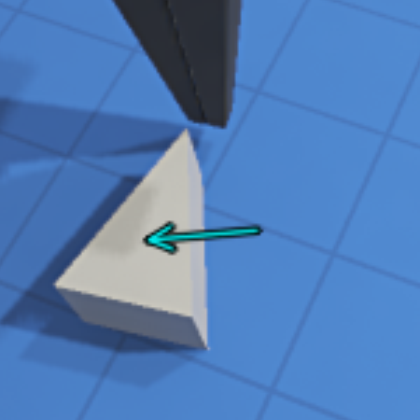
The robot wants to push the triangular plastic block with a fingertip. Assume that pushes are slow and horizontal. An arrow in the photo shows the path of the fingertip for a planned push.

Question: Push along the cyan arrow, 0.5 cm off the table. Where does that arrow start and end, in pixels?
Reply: From (257, 230) to (149, 239)

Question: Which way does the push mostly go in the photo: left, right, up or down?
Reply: left

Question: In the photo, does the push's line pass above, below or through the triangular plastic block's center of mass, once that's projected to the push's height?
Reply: Above it

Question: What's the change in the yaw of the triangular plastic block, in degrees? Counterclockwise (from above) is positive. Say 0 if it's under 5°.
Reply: 50
